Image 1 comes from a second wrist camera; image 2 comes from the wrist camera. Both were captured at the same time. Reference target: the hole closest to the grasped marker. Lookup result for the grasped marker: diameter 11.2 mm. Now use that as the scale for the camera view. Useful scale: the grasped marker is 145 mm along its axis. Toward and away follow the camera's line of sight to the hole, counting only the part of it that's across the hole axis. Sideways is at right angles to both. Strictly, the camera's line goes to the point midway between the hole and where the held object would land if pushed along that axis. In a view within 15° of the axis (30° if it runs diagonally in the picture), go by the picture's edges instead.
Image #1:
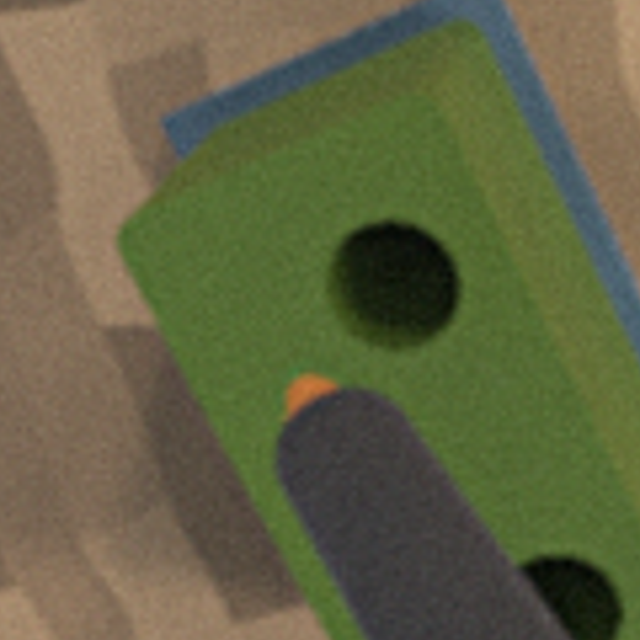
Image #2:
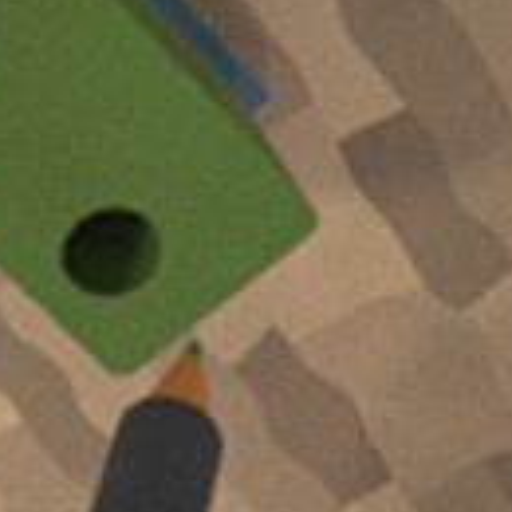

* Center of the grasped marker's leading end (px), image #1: [296, 376]
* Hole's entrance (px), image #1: [393, 286]
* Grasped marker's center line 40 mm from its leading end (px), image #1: [414, 561]
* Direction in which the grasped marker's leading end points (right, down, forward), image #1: [-0.37, -0.36, 0.86]
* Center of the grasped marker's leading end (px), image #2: [195, 344]
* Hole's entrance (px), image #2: [111, 252]
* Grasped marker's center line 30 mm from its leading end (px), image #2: [151, 505]
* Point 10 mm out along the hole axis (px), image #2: [126, 289]
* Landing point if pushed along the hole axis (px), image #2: [146, 238]
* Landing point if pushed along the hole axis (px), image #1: [343, 290]
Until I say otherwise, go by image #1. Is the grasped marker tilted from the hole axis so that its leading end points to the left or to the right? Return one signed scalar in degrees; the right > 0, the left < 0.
-20
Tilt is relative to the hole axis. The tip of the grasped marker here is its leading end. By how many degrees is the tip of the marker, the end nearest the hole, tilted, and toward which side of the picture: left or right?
20° to the left
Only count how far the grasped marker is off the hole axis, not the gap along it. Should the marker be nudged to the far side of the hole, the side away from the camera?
No
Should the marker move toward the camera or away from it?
toward
